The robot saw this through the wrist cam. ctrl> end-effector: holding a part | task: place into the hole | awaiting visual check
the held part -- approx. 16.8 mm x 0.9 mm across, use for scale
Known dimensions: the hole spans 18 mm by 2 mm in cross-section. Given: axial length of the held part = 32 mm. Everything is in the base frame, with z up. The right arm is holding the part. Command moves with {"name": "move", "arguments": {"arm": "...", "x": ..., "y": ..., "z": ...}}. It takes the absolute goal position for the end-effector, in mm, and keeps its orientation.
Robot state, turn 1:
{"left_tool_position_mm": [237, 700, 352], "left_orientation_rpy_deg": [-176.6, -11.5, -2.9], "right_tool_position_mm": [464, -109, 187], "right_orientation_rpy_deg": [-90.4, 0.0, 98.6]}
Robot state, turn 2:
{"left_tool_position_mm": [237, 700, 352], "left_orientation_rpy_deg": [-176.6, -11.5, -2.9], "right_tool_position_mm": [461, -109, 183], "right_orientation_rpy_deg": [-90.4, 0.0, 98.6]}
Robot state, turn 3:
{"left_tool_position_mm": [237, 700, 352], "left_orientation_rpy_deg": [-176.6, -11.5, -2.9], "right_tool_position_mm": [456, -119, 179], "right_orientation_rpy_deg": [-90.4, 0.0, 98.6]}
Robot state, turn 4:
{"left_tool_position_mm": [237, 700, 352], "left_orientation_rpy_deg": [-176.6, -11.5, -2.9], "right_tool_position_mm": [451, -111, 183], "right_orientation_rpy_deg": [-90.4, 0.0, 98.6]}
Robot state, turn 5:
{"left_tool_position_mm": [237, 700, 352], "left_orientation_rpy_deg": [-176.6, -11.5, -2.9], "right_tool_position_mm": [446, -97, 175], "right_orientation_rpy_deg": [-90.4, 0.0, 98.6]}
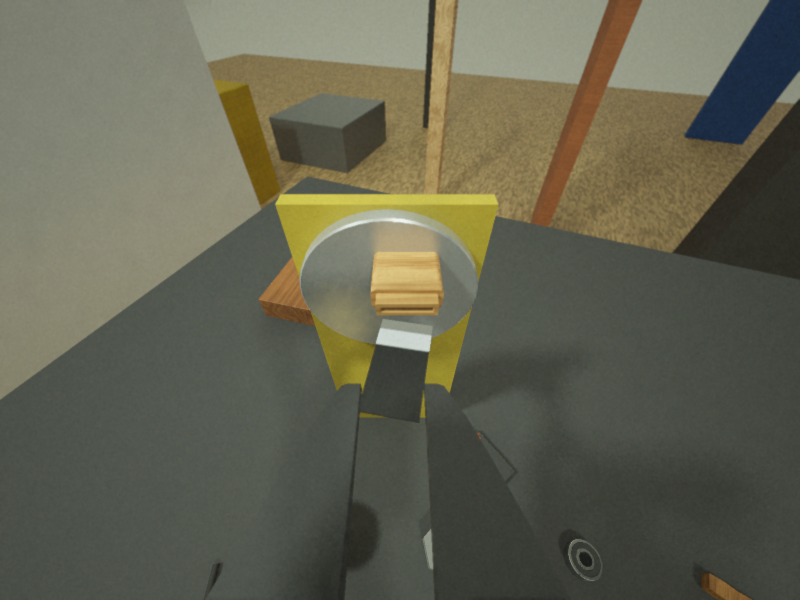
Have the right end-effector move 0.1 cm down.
{"name": "move", "arguments": {"arm": "right", "x": 446, "y": -97, "z": 174}}
